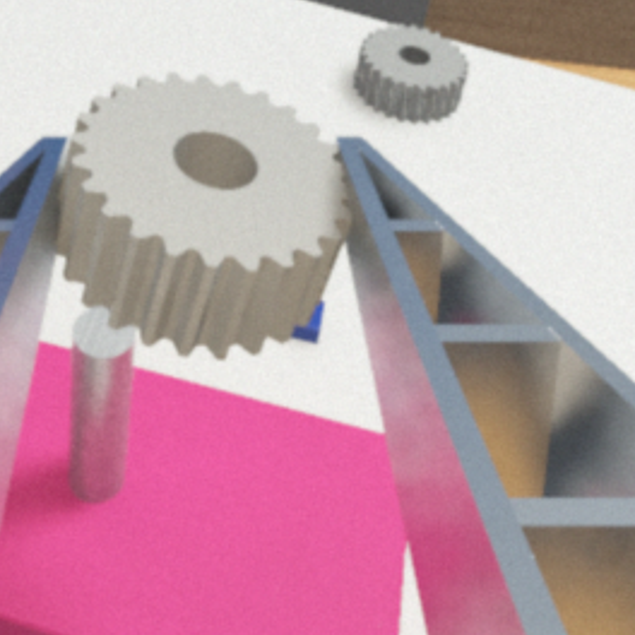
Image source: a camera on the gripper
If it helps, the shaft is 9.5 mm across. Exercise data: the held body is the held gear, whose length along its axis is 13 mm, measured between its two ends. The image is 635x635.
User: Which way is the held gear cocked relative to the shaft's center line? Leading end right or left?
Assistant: Left

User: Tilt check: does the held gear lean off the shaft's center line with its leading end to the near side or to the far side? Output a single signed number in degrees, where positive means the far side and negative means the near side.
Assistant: -3

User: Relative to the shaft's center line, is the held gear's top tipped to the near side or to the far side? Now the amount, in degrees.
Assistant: Far side, 3°
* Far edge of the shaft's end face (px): (107, 305)

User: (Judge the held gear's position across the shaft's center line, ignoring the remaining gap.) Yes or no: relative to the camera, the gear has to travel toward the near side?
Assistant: No

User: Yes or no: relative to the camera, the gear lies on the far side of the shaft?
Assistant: No
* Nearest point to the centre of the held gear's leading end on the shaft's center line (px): (114, 148)
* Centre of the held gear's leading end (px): (190, 245)
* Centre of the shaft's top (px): (104, 330)
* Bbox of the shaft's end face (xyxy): [72, 305, 136, 357]
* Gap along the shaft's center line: 36 mm
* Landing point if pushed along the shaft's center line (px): (169, 432)
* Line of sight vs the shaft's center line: 39°
